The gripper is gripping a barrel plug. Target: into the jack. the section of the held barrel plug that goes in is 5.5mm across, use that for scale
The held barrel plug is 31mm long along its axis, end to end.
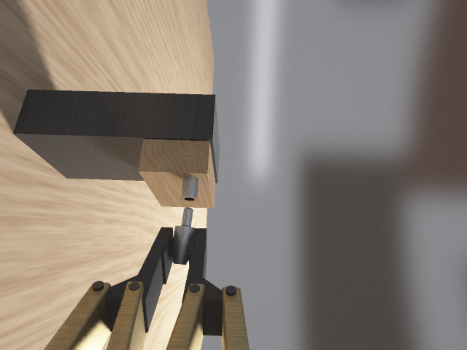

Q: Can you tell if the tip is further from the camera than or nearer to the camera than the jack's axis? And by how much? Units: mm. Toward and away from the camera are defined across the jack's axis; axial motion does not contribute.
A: 2.1 mm further

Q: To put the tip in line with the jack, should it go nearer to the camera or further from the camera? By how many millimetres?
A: 2.1 mm nearer

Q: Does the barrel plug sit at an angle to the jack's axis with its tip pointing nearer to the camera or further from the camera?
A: nearer
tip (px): (188, 208)
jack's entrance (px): (189, 199)
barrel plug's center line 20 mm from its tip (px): (183, 243)
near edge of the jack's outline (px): (189, 197)
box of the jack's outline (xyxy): [184, 197, 194, 200]
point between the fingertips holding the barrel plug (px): (184, 242)
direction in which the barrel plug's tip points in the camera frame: [0.11, -0.95, 0.30]
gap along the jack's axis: 4.7 mm
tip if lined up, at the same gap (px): (188, 207)
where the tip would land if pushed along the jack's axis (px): (189, 200)
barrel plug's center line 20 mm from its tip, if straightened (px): (185, 243)
